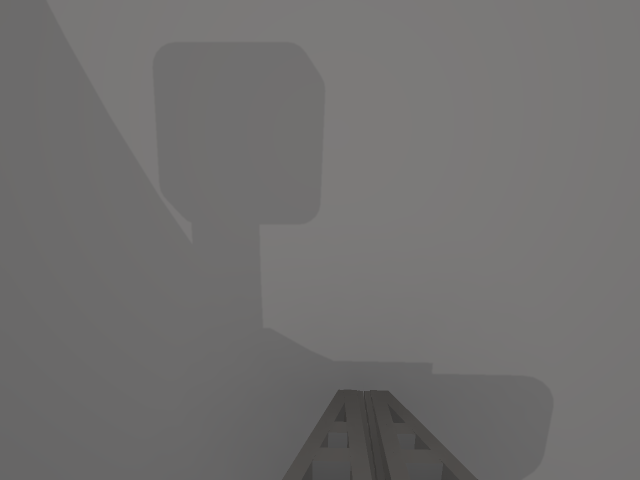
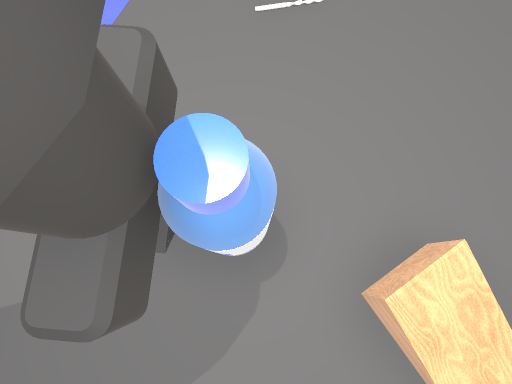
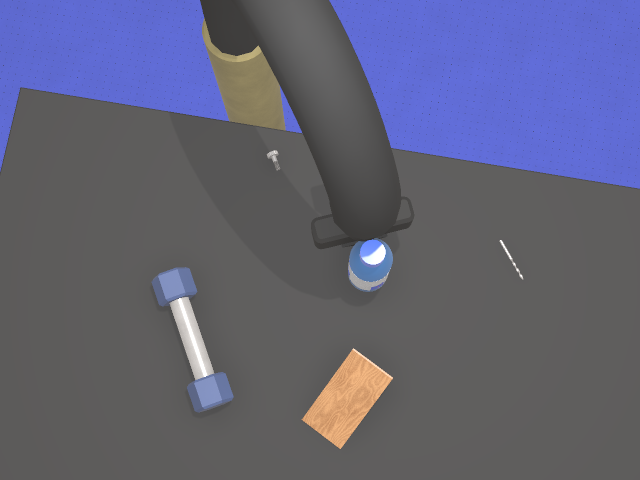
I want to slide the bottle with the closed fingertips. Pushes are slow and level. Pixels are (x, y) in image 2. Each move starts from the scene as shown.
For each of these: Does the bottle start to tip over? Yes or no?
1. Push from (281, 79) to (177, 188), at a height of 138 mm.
Yes
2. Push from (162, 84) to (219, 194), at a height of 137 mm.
Yes
